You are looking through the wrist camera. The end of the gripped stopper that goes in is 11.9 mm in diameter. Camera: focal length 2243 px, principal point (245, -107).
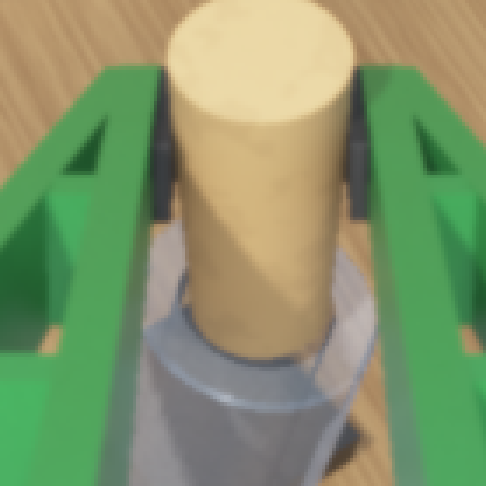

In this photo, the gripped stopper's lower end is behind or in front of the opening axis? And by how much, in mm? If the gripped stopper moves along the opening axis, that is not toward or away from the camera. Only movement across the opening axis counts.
in front, 1.0 mm

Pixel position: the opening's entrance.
(257, 301)

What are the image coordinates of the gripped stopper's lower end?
(260, 301)

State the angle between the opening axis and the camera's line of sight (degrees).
40°

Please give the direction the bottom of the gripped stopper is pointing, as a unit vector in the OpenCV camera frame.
[0.01, 0.76, 0.65]

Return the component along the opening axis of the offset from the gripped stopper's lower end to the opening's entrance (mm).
1.3 mm

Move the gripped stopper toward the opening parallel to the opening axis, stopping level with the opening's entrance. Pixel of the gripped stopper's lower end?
(257, 312)
